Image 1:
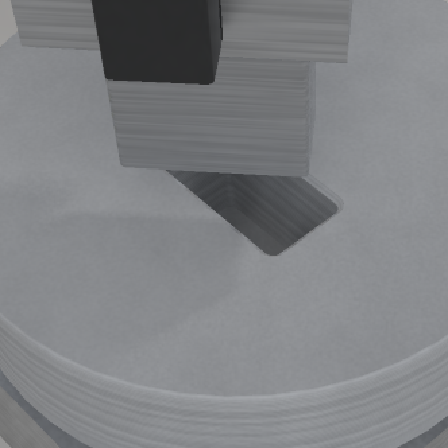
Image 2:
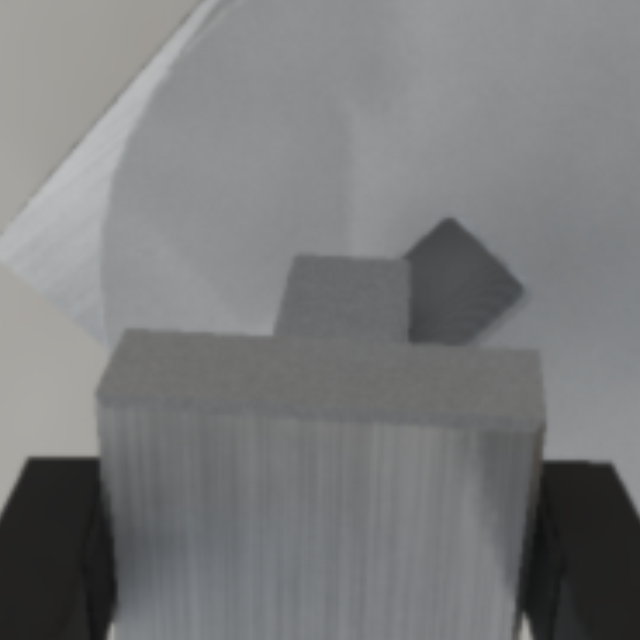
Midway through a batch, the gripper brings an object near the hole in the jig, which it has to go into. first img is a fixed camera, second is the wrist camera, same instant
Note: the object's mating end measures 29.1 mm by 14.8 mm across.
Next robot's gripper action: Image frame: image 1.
Turn the object 42° clockwise, as seen from its rear end. Move the object 3.9 mm right and 6.9 mm to the far side. Then guide it straight in.
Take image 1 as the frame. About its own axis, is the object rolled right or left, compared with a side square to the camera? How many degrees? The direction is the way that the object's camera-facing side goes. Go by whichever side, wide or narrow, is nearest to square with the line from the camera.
Left, 10°
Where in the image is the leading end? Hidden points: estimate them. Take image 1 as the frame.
(219, 137)
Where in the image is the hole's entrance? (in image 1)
(246, 180)
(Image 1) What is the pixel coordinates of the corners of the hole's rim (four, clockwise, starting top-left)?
(154, 157), (223, 112), (341, 204), (272, 255)
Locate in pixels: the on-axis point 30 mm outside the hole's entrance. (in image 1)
(237, 45)
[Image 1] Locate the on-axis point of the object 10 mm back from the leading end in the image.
(215, 89)
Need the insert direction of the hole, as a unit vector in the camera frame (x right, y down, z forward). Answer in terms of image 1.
[0.00, 0.57, 0.82]
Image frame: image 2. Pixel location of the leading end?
(348, 363)
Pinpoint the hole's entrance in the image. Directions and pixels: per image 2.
(410, 326)
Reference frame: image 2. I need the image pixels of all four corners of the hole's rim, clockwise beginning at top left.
(296, 357), (449, 215), (529, 294), (375, 427)
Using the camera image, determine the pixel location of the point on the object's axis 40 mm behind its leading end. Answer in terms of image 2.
(322, 539)
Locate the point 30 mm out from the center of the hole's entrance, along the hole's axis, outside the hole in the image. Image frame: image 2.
(402, 432)
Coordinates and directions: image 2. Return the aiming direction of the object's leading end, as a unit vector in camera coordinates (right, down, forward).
[0.09, -0.53, 0.84]
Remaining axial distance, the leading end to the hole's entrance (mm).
17.8 mm
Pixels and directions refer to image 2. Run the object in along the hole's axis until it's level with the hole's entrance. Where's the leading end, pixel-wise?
(358, 305)
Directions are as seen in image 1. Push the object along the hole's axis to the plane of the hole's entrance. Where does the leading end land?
(226, 213)
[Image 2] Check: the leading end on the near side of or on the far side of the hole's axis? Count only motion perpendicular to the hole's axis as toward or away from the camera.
Near side
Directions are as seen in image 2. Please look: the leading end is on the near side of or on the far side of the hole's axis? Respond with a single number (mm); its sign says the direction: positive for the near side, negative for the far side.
2.2
